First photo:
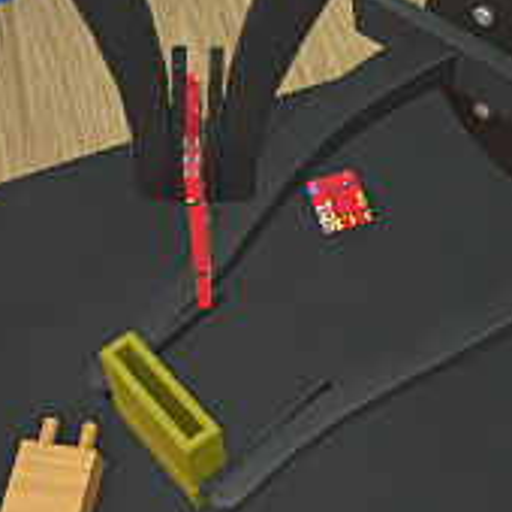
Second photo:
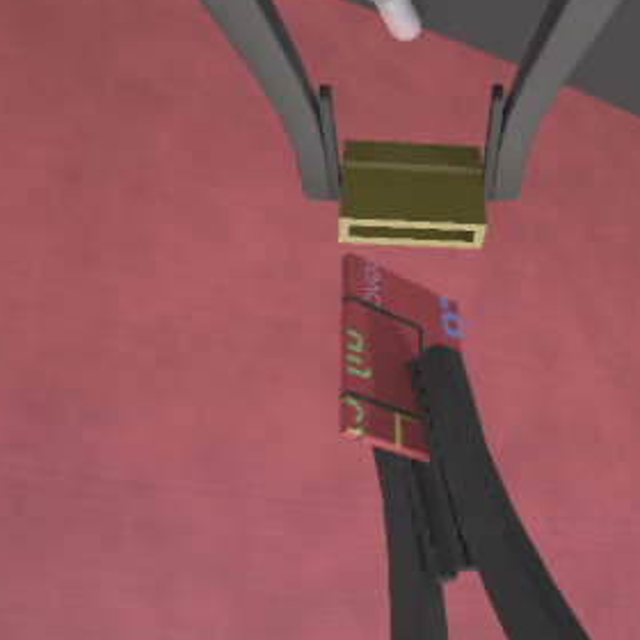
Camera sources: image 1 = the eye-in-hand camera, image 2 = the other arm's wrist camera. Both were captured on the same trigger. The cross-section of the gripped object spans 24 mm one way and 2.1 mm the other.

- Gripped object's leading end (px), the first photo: [204, 255]
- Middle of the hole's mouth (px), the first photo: [157, 389]
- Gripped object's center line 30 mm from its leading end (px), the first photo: [193, 131]
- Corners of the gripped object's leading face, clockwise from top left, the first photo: [198, 207], [210, 206], [211, 308], [198, 308]
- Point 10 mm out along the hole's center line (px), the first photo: [150, 359]
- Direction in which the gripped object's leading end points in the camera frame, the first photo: [0.07, 0.60, 0.80]
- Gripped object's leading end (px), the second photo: [402, 281]
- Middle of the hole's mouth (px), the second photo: [411, 233]
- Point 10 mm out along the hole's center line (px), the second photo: [412, 273]
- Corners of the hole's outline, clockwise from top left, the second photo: [349, 225], [475, 230], [472, 242], [348, 236]
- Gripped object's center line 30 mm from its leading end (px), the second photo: [408, 441]
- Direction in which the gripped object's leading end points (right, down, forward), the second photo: [-0.04, -0.81, 0.58]
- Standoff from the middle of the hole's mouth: 23.4 mm
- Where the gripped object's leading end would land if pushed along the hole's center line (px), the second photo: [402, 178]
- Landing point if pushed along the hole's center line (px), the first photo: [216, 333]
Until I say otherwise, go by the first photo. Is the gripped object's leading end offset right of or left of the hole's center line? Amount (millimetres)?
Right, 13.3 mm
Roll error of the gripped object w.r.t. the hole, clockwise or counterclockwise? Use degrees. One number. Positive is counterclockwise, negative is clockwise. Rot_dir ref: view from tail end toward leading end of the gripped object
-36.0
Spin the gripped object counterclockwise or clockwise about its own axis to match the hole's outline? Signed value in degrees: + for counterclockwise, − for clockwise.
36.0
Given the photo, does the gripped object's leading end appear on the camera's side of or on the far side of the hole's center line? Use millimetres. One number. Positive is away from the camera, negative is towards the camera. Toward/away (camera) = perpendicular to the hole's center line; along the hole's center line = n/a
10.2
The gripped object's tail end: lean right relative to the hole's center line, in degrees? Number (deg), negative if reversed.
2.3
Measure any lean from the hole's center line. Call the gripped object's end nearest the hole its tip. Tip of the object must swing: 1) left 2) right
2
